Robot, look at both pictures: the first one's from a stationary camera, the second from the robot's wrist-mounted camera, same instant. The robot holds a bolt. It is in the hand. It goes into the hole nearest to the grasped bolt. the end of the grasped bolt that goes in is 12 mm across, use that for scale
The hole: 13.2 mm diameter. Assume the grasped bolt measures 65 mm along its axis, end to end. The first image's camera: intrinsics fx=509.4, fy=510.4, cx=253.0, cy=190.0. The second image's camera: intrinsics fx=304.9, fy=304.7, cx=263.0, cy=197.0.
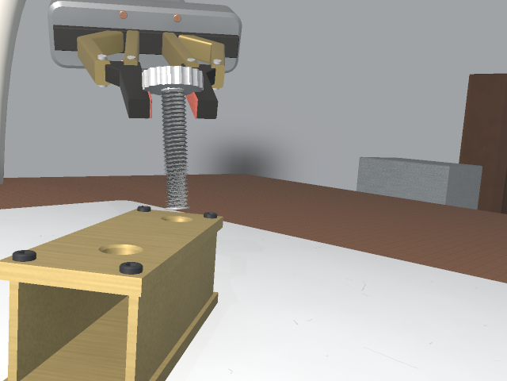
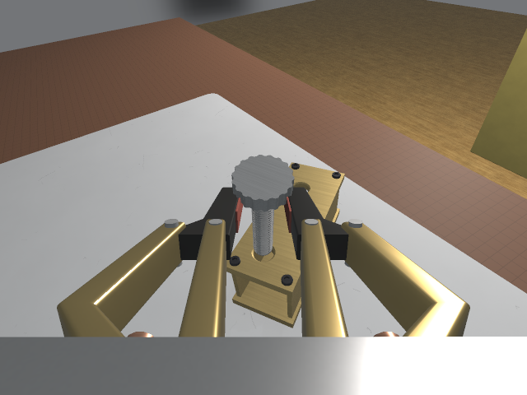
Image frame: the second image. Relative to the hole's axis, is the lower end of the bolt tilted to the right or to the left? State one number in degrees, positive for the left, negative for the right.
3
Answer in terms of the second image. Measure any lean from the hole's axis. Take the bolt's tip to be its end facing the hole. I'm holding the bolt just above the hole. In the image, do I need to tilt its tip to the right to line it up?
Yes
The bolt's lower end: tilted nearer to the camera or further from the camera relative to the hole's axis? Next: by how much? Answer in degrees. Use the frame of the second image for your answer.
further, 9 degrees
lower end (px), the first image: (177, 209)
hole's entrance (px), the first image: (177, 218)
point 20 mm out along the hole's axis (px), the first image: (179, 177)
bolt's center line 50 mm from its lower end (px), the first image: (173, 104)
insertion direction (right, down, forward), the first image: [-0.07, 0.99, 0.12]
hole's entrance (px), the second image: (263, 252)
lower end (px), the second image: (263, 247)
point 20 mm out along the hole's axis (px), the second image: (261, 231)
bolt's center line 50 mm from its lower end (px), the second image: (262, 196)
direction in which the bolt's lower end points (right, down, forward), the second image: [0.00, 0.63, 0.77]
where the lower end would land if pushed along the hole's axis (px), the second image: (263, 252)
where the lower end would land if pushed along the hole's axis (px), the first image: (177, 218)
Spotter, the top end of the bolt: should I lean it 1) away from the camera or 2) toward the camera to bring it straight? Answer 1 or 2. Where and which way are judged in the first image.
2
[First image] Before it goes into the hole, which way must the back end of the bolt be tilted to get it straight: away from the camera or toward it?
The back end must be tilted 8° toward the camera.
